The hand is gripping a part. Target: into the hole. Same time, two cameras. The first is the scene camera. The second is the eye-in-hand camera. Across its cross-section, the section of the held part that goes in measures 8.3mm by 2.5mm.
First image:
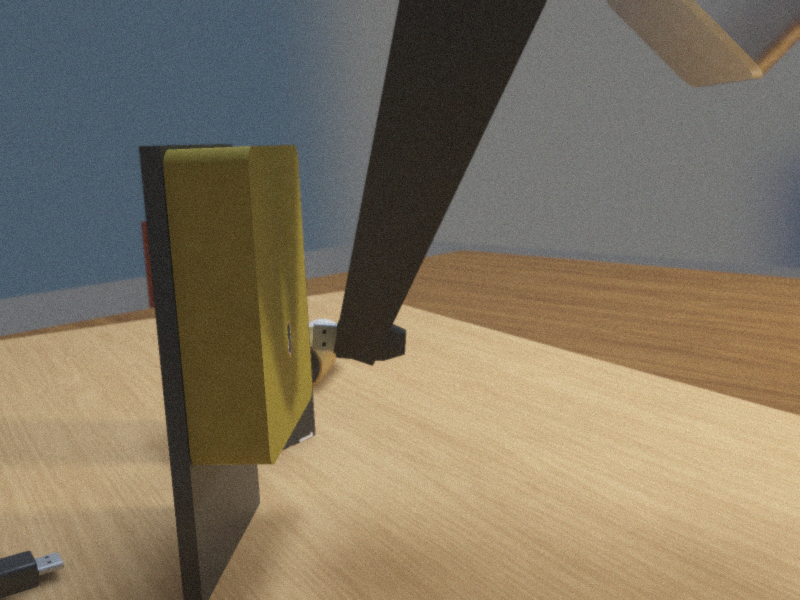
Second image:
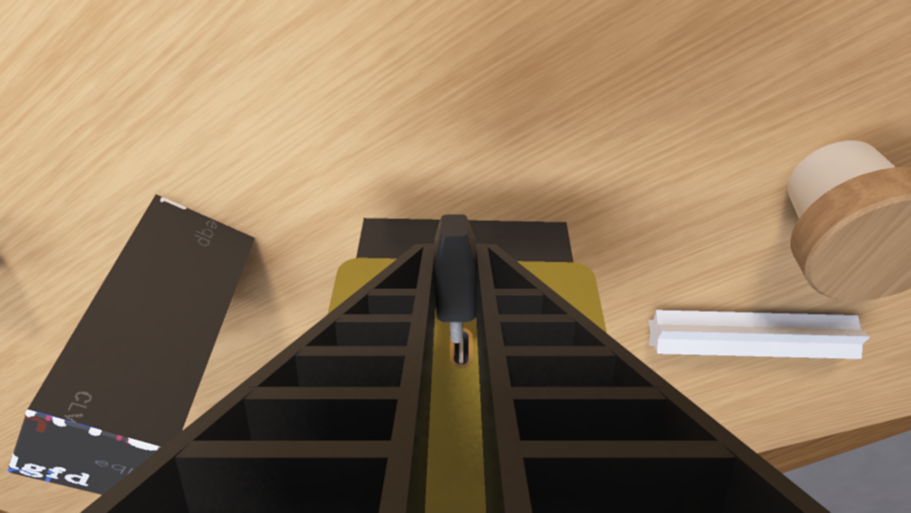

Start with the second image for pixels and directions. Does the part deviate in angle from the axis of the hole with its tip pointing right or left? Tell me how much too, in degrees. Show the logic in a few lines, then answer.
Tip at [456, 328]
20 mm back along its center line: [454, 253]
If it were straight, that would be at [458, 261]
The difference has a component of 3.9 px left
At about 5.4 px/mm, that's 3.9 / 5.4 = 0.7 mm
Its rear end leans asin(0.7 / 20) = 2° that way, so its tip points right
Answer: Right, 2°
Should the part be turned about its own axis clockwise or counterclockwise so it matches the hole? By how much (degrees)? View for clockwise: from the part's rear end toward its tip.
Clockwise, 1°
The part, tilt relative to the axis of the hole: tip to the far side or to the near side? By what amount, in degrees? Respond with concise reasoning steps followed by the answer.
If it were straight, the part would be seen about 38° from end-on
It's seen about 44° from end-on
Its rear end leans 44 - 38 = 6° to the far side, so its tip points to the near side
Answer: Near side, 6°
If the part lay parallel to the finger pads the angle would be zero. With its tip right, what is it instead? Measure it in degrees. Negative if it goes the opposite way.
+1
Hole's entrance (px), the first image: [289, 338]
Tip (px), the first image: [313, 336]
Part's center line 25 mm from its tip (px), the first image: [400, 341]
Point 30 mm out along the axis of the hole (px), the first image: [393, 335]
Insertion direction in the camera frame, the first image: [-1.00, 0.03, 0.07]
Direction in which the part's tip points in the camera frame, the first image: [-1.00, -0.06, 0.02]
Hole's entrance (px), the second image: [461, 347]
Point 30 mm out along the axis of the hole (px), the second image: [464, 248]
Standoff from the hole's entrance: 6.8 mm
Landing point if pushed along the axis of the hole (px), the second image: [456, 348]
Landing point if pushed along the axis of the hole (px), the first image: [289, 336]
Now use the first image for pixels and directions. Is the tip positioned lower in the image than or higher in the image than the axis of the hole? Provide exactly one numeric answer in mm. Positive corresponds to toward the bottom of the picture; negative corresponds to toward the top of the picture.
-0.5
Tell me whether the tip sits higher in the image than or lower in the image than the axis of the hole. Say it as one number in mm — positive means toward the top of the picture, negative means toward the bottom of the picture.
+0.5
